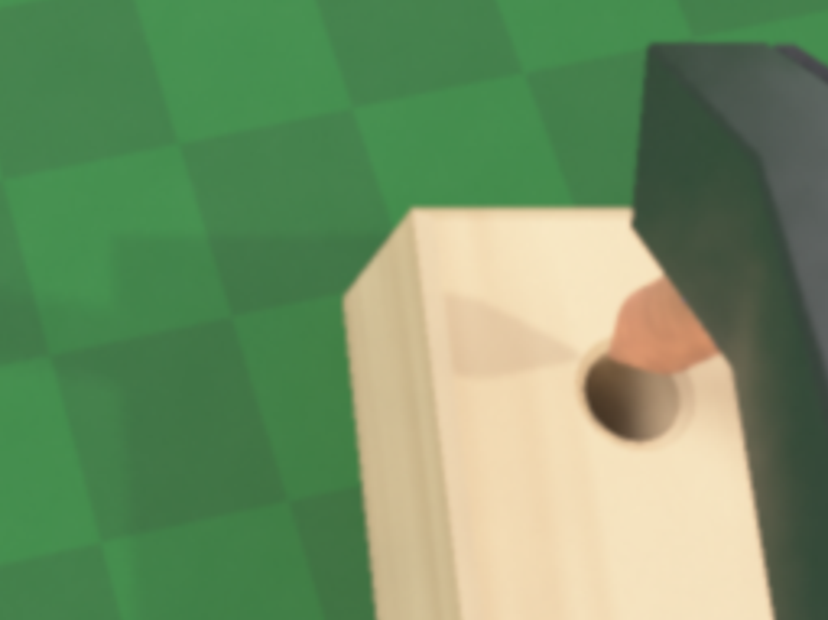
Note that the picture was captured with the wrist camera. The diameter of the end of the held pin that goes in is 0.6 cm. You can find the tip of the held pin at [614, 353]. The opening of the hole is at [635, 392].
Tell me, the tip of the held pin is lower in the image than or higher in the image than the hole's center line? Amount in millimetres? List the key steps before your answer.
Tip at [614, 353], hole at [635, 392]
Gap along the axis ≈ 2.4 mm
Pushed straight in, it lands at [603, 362]
Its miss has a component of 29.8 px toward the top of the picture
Scale that way ≈ 14.02 px/mm
Offset = 29.8 / 14.02 = 2.1 mm
=> higher, 2.1 mm

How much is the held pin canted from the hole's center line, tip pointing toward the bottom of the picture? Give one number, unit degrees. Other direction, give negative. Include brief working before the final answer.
Tip at [614, 353]
10 mm back along its center line: [667, 326]
If it were straight, that would be at [663, 313]
The difference has a component of 13.3 px toward the bottom of the picture
At about 14.88 px/mm, that's 13.3 / 14.88 = 0.9 mm
Its tail end leans asin(0.9 / 10) = 5° that way, so its tip points toward the top of the picture
=> -5

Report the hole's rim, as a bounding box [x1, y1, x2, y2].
[586, 345, 684, 439]

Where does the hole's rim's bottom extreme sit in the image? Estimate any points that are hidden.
[643, 439]
